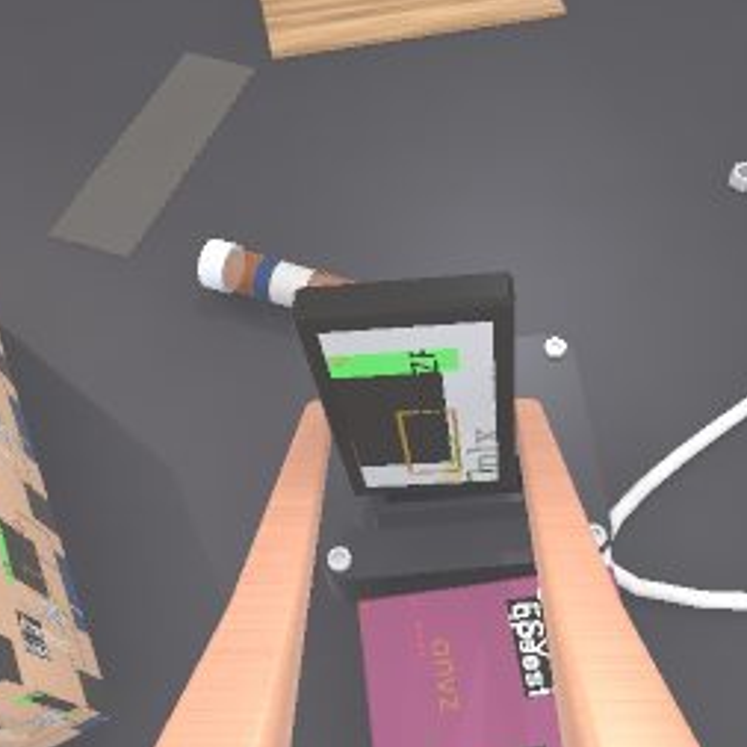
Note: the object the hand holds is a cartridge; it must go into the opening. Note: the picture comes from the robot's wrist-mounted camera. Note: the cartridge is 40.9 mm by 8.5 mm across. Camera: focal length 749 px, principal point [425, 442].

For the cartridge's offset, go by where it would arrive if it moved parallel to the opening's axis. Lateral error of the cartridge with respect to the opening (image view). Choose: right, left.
Left

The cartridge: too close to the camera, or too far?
Too close

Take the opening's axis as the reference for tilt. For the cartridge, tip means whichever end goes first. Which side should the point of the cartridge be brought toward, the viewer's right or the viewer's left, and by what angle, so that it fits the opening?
The viewer's left, 6°

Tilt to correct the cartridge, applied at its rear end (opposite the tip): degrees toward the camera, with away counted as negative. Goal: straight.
7°

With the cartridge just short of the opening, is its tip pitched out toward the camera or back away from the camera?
Out toward the camera

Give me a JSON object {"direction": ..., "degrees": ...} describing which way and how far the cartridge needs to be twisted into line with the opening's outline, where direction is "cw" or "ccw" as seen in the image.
{"direction": "ccw", "degrees": 5}
